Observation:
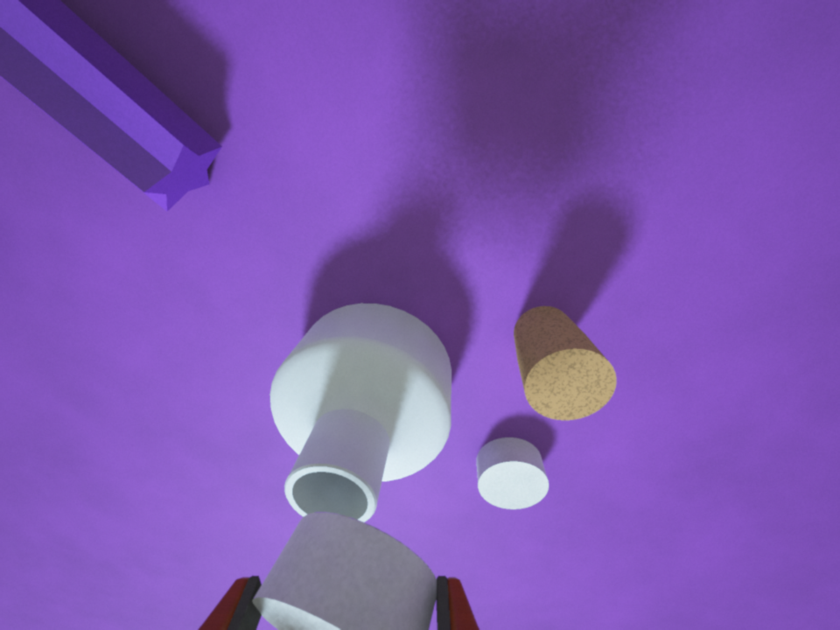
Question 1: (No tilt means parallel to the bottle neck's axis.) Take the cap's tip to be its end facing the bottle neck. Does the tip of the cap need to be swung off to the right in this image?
No.

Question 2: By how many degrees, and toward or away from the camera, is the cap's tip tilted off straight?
11.3 degrees, toward the camera.

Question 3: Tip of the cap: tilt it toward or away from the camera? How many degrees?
Away, 11.3°

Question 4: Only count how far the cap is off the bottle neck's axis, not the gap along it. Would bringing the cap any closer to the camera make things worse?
Yes

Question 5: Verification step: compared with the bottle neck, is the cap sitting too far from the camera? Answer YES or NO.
NO

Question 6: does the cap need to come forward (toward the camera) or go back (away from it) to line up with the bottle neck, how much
back, 15 mm

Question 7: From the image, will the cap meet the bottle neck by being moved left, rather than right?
Yes

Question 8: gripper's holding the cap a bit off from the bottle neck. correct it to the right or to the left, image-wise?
to the left

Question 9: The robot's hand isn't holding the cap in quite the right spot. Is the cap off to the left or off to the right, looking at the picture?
It's off to the right.
